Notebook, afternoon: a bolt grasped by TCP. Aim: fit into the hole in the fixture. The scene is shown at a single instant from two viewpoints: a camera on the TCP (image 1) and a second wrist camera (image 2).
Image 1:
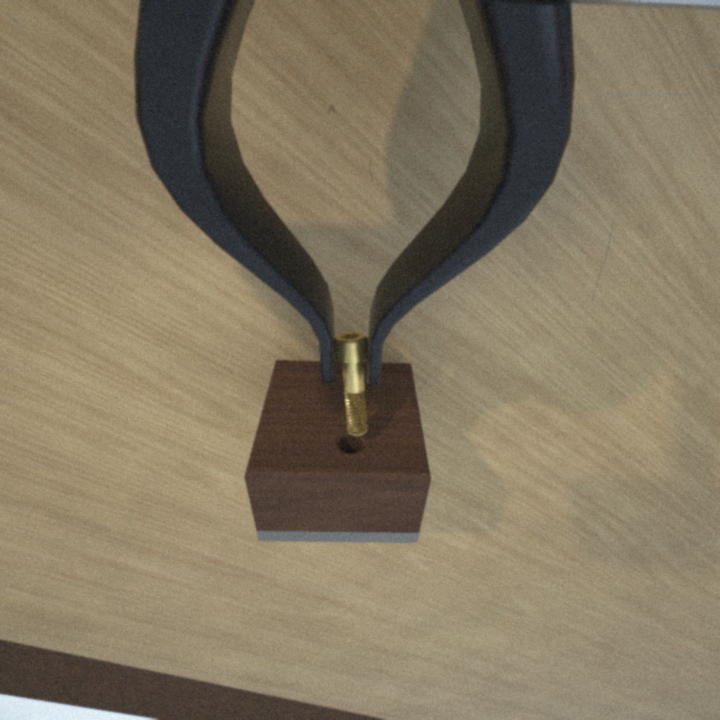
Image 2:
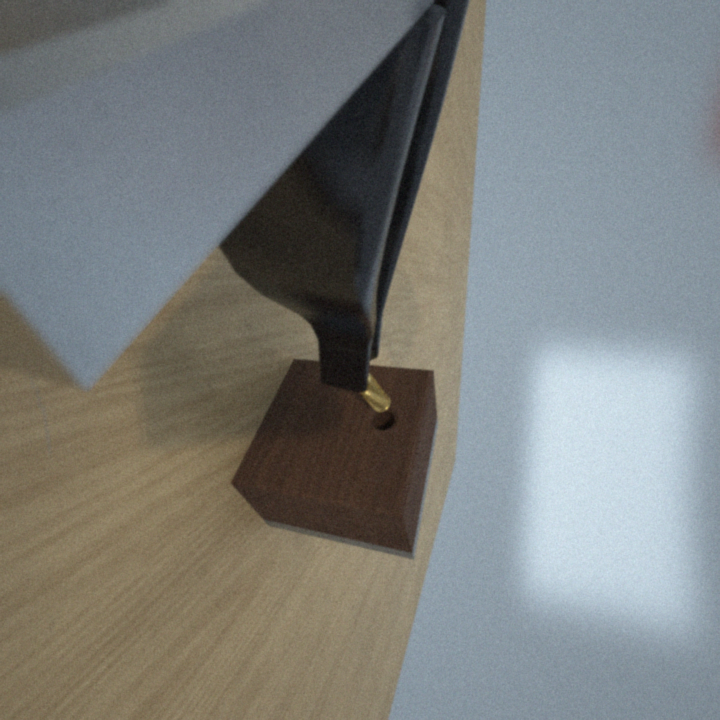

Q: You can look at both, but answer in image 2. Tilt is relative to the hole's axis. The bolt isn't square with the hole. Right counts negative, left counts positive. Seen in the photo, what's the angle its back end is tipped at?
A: 18°
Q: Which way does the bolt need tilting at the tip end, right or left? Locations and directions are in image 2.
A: Left
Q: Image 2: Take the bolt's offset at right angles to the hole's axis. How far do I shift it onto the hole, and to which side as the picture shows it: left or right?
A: 0.9 mm to the left
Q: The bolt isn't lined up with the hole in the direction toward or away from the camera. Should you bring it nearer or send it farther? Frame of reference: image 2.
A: Nearer
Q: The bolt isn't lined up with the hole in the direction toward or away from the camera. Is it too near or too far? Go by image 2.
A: Too far
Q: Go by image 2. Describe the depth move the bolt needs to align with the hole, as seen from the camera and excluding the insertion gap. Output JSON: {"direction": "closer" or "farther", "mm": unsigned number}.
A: {"direction": "closer", "mm": 1.6}
